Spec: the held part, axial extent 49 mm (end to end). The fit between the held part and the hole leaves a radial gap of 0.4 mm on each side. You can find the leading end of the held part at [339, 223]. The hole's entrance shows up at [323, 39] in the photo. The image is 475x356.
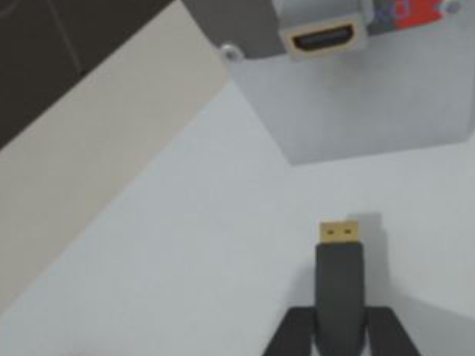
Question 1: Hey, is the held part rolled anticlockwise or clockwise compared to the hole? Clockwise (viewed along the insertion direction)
Clockwise
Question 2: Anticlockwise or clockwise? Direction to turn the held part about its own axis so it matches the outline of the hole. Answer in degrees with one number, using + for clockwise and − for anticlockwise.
-6
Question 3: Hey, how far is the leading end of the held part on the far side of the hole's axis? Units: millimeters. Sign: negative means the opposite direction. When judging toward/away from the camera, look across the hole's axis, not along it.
63.9
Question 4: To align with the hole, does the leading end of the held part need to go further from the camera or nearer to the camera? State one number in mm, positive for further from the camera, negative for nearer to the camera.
-63.9
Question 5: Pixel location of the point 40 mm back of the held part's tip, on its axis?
[340, 333]
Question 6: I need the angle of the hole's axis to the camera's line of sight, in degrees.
42°
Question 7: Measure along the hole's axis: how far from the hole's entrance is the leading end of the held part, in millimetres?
19.9 mm
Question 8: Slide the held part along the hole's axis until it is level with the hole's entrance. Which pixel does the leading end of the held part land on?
[339, 176]
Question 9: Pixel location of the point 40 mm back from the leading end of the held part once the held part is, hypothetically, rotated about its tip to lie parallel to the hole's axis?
[340, 333]
